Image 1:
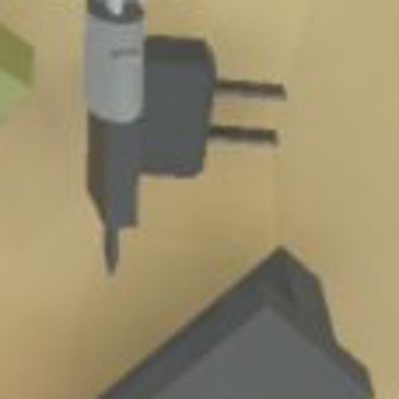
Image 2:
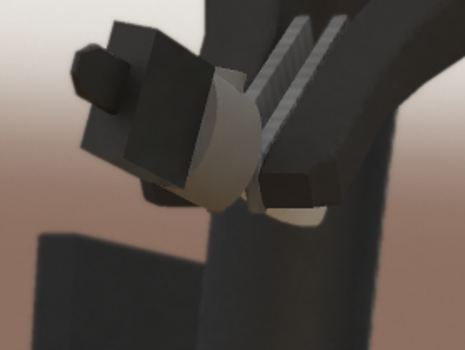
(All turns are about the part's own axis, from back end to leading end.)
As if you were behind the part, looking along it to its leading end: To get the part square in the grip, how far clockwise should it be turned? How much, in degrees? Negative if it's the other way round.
11

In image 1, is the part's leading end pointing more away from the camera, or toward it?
Away

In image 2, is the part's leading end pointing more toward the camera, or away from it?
Toward

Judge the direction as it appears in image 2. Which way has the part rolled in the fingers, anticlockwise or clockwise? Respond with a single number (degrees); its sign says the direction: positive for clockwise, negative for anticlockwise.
11
